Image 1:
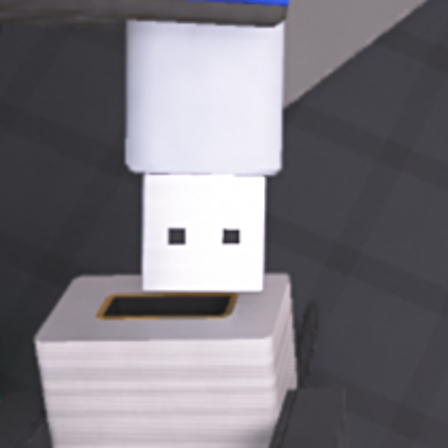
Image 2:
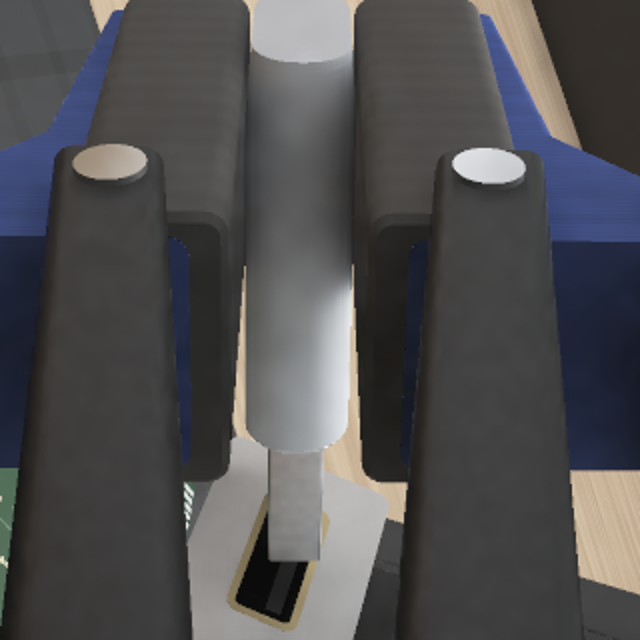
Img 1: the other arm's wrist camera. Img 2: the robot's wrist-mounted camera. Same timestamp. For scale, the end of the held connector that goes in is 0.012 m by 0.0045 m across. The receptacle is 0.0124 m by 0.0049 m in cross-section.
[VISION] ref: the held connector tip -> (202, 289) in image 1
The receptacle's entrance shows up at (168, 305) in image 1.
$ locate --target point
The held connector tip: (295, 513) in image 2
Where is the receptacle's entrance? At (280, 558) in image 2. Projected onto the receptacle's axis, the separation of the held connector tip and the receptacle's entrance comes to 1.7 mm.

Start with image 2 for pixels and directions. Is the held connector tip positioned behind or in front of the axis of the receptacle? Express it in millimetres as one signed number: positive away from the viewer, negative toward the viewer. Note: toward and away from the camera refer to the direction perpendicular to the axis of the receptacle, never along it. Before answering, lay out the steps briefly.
Image 2: tip at (295, 513), receptacle at (280, 558)
Image 1: tip at (202, 289), receptacle at (168, 305)
Let g be the gap along the axis, d the offset away from image 2's camera, and s the offset to the right in image 2
s ≈ -0.3 mm
In image 2 it looks 3.8 mm out along the axis: 0.69 g + 0.73 d = 3.8
In image 1 it looks 1.3 mm out along the axis: 0.91 g - 0.12 d - 0.4 s = 1.3
Solving: g = 1.8 mm, d = 3.5 mm
=> 3.5

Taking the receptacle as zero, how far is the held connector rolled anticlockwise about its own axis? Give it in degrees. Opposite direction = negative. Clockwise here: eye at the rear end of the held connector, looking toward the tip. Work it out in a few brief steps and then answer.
Across its tip, its midline runs from (269, 513) to (320, 513)
Matched to the receptacle, that would run from (270, 509) to (320, 517)
So it's rolled about 13° anticlockwise
=> 13

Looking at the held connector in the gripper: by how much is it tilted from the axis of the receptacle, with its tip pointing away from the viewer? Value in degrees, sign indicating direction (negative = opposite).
-2

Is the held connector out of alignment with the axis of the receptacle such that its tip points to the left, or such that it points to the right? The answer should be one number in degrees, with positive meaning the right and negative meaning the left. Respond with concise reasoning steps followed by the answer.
Tip at (295, 513)
30 mm back along its center line: (299, 212)
If it were straight, that would be at (400, 250)
The difference has a component of 108.9 px to the left
At about 12.5 px/mm, that's 108.9 / 12.5 = 8.7 mm
Its rear end leans asin(8.7 / 30) = 17° that way, so its tip points to the right
=> 17

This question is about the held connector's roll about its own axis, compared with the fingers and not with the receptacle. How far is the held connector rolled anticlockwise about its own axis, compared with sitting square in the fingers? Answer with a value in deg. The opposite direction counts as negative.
0
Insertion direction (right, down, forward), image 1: [0.01, 0.92, 0.39]
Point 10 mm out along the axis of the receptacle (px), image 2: (313, 476)
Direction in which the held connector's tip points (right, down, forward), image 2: [-0.02, 0.94, 0.34]
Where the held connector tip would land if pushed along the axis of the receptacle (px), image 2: (289, 527)
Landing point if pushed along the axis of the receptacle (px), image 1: (203, 305)

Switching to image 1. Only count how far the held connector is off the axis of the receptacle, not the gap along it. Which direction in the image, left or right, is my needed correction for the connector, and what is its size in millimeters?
Left, 3.6 mm

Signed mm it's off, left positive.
-3.6 mm
